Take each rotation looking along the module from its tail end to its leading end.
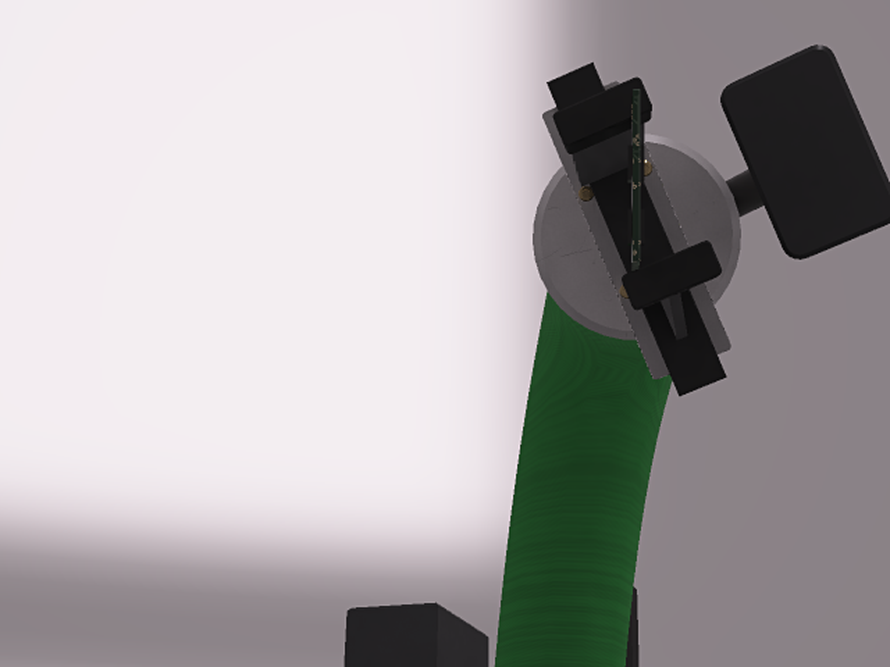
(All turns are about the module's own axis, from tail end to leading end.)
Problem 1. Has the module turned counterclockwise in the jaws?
yes

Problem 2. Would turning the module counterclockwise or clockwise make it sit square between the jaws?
clockwise
